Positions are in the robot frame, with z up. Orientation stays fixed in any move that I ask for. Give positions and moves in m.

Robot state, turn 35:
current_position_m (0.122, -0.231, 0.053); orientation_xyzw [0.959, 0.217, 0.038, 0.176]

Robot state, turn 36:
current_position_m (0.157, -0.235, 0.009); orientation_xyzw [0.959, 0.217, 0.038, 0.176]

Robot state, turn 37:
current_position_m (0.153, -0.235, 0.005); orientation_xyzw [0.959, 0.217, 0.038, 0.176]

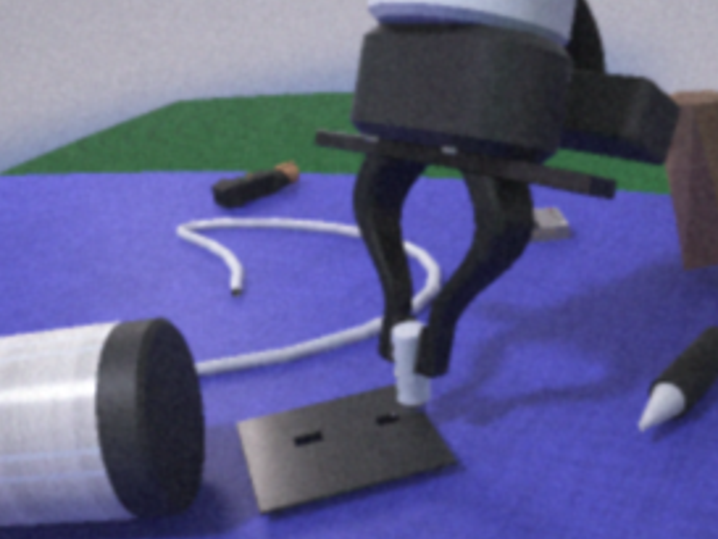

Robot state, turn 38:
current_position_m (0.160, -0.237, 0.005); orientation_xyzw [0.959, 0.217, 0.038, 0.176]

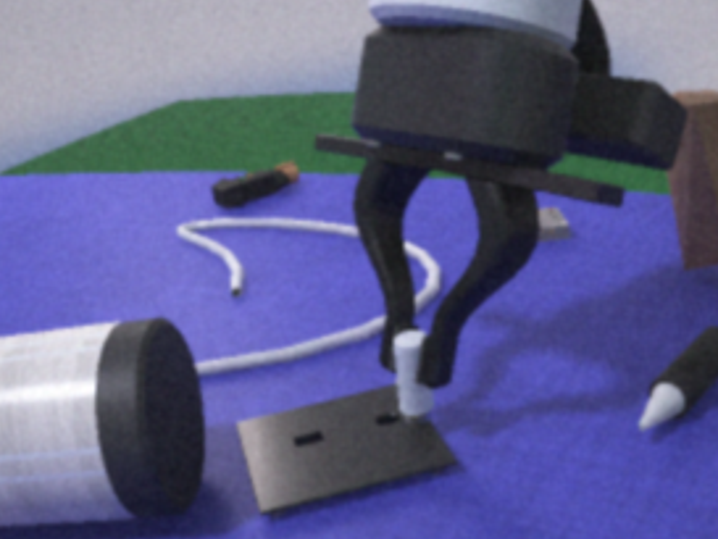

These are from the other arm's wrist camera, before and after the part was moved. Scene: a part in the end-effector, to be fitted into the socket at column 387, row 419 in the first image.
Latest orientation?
[0.959, 0.217, 0.038, 0.176]

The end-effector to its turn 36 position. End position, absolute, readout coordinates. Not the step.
(0.157, -0.235, 0.009)
